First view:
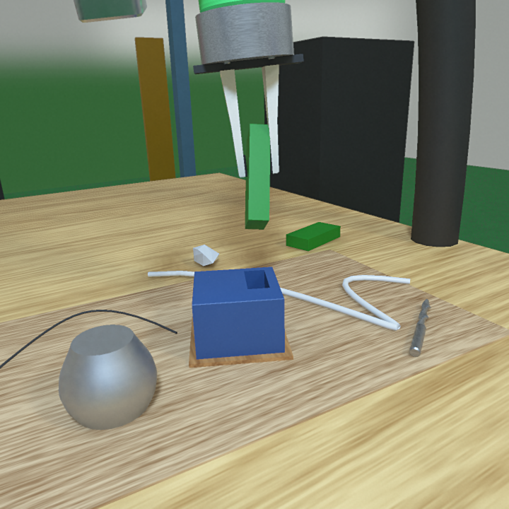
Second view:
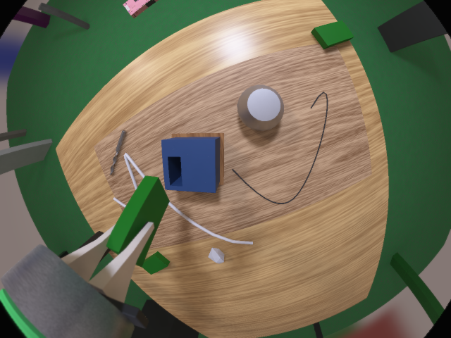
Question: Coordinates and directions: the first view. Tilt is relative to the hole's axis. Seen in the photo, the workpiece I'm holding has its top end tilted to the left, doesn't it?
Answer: No
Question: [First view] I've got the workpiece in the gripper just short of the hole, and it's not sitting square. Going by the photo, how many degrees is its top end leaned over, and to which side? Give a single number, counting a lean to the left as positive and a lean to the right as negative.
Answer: -2°
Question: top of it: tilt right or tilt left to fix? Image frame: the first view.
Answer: left
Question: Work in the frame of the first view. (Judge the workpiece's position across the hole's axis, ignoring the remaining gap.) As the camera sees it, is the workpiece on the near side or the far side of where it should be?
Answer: the far side
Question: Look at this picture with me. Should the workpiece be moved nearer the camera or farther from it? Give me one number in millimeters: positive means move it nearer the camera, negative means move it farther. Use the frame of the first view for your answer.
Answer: +6.6 mm
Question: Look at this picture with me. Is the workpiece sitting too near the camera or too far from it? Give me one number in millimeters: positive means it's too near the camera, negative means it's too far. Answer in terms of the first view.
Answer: -6.6 mm
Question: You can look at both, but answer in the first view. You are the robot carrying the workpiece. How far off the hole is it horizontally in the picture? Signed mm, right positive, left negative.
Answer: +1.5 mm
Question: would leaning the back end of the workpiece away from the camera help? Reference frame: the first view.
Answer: no
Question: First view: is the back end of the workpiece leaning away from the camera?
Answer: yes
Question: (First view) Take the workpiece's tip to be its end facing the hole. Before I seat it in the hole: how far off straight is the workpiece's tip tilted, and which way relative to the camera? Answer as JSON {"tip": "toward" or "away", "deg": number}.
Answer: {"tip": "toward", "deg": 28}
